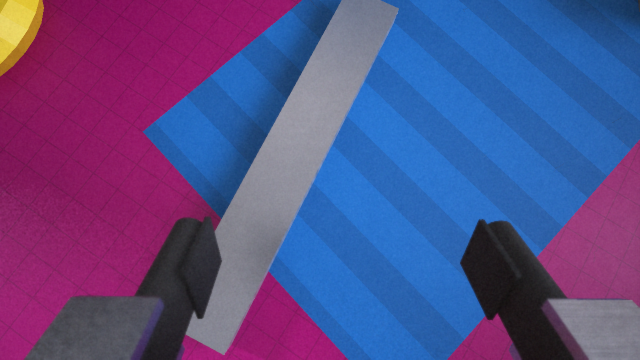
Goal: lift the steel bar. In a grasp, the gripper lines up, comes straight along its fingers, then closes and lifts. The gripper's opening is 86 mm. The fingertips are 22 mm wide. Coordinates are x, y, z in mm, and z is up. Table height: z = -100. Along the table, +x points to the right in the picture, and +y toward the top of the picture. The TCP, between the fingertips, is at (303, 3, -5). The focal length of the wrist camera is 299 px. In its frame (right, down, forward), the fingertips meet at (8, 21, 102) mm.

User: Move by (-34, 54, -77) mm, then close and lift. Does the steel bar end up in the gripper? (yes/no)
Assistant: no
